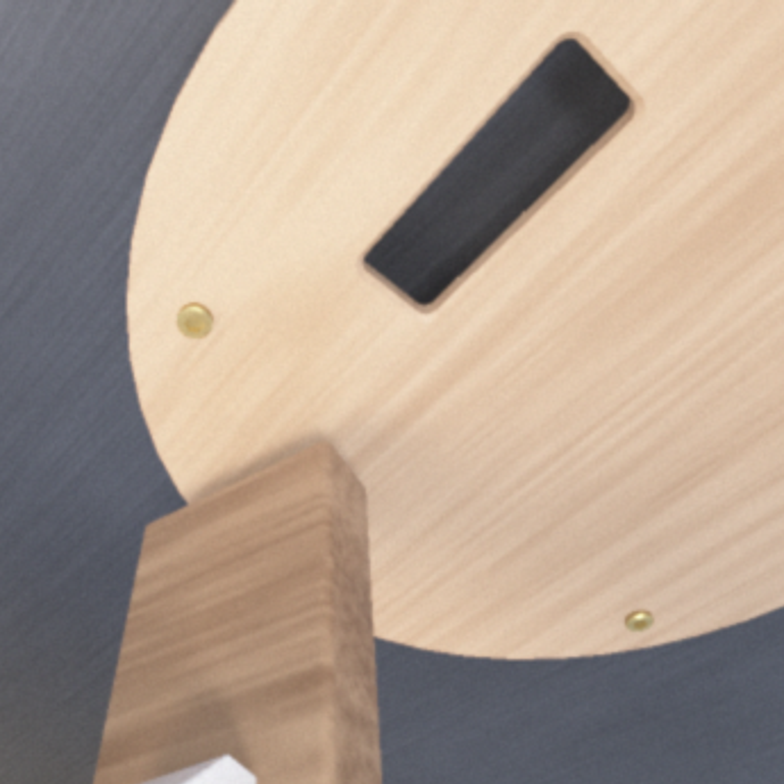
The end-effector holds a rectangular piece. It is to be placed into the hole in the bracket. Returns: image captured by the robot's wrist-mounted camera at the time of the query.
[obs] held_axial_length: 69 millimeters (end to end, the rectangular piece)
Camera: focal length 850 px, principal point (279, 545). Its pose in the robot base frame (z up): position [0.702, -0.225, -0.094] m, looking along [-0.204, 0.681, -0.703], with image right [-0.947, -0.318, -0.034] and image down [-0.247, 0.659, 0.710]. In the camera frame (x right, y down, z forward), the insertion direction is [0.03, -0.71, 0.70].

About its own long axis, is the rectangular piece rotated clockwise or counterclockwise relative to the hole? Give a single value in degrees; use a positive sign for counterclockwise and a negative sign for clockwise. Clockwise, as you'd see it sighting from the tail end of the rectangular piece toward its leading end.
-19
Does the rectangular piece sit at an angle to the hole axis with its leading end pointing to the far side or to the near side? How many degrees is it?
Near side, 1°
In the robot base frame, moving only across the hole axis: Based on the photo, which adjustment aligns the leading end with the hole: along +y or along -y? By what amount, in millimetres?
-y, 42 mm
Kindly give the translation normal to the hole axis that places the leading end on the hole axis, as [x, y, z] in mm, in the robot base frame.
[-11.1, -41.7, 0.0]
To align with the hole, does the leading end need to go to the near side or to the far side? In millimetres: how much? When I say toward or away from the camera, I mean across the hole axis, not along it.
Near side, 33 mm
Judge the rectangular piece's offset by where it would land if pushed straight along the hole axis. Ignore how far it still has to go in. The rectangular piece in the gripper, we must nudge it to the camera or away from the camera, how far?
To the camera, 33 mm.
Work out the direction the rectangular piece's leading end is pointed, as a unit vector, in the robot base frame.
[0.00, -0.01, -1.00]
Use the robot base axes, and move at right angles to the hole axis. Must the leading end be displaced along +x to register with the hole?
No
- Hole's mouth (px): (490, 195)
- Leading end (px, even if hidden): (253, 505)
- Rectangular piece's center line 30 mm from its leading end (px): (236, 713)
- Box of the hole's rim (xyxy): [356, 32, 644, 322]
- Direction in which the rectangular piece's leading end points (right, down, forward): [0.04, -0.72, 0.70]
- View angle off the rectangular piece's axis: 43°
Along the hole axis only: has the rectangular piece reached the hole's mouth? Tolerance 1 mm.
No
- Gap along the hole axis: 7 mm
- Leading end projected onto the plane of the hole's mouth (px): (256, 470)
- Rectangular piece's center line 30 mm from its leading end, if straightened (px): (236, 711)
